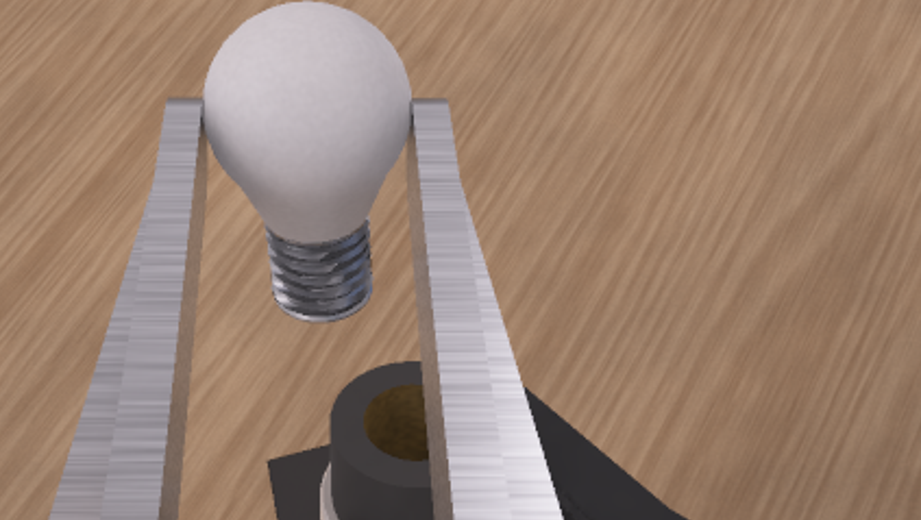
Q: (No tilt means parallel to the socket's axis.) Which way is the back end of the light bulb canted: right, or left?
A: It's canted left.
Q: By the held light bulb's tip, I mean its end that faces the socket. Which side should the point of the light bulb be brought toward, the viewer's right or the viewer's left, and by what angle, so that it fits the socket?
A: The viewer's left, 3°
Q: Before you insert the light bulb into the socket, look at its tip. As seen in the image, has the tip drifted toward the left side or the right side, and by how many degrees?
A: The right side, 3 degrees
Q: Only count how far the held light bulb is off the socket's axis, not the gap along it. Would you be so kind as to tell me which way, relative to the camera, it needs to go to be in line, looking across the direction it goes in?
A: Away from the camera
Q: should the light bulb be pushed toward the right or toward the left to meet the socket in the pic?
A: toward the right
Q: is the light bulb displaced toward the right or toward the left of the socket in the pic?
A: toward the left
